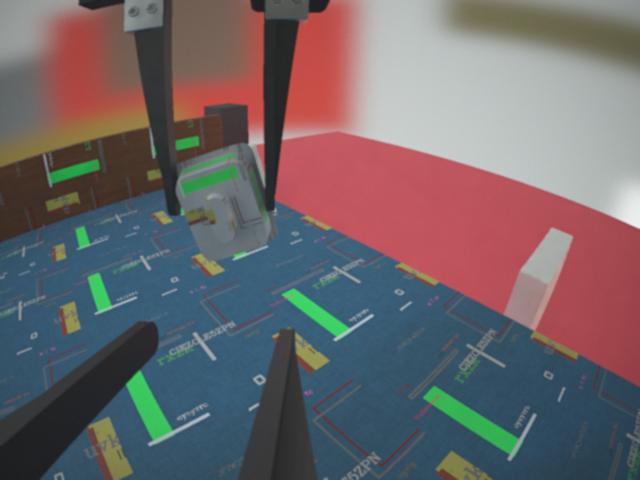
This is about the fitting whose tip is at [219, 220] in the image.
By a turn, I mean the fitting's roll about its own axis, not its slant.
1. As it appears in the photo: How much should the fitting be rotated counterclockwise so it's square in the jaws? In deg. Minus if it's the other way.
-15
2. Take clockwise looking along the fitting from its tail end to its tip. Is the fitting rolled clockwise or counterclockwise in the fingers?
clockwise
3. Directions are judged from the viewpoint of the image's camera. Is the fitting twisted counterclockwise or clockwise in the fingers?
counterclockwise
